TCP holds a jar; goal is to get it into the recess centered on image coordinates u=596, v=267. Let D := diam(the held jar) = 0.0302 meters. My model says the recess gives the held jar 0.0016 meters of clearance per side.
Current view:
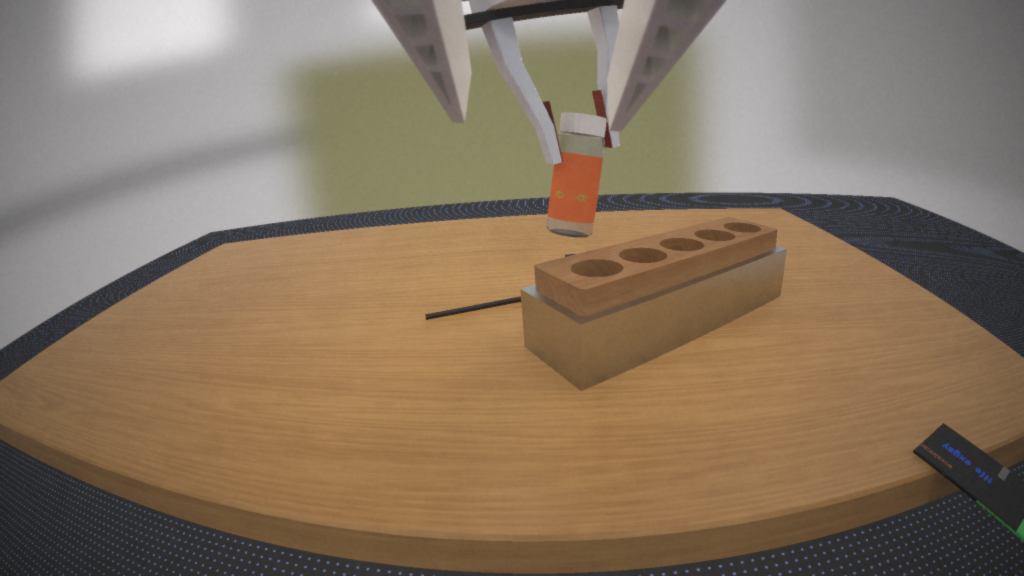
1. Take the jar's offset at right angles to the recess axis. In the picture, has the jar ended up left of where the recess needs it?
Yes

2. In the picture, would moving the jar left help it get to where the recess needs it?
No

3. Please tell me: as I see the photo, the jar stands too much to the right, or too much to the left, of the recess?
Too much to the left

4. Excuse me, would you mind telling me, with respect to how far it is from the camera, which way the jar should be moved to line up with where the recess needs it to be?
Nearer the camera

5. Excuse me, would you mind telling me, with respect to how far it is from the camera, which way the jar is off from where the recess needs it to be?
Too far from the camera

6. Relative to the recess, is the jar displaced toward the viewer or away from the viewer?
Away from the viewer

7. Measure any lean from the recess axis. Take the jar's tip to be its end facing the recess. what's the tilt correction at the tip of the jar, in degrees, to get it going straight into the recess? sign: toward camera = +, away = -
-5°

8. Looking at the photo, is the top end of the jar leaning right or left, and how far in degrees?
Right, 10°

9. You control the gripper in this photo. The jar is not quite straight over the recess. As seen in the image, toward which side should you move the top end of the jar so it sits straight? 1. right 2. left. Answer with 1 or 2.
2

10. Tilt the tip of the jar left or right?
Right
